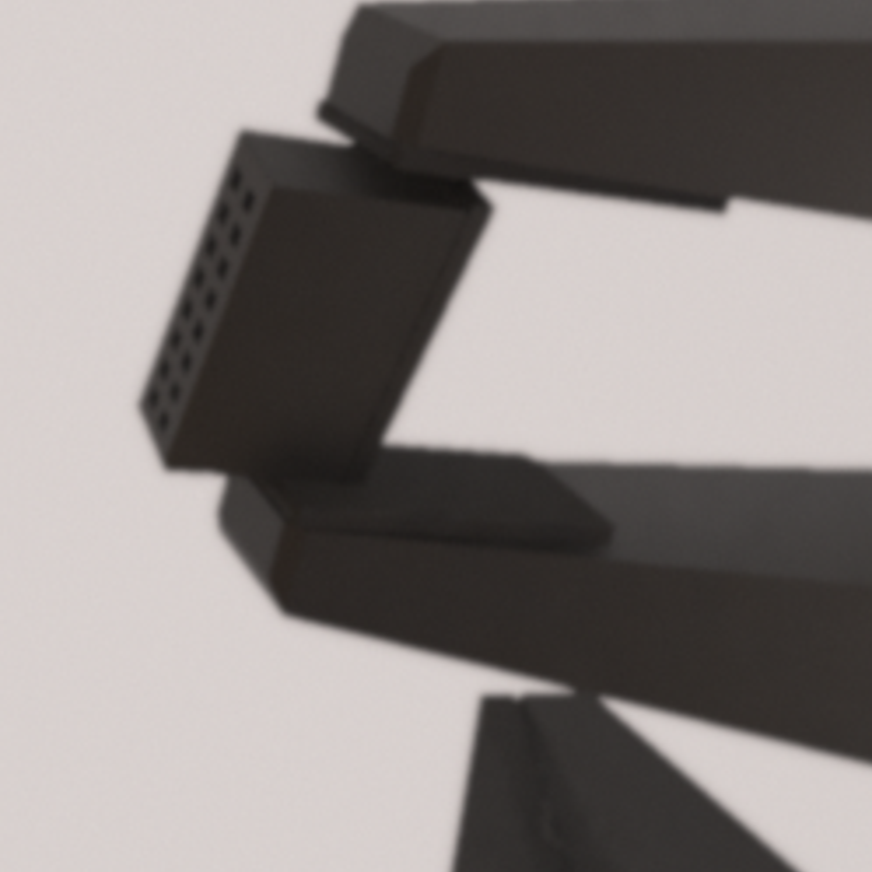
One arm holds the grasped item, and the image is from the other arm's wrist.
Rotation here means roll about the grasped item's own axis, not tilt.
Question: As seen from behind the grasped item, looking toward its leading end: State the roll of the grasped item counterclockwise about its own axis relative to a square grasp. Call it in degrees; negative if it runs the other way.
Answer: +14
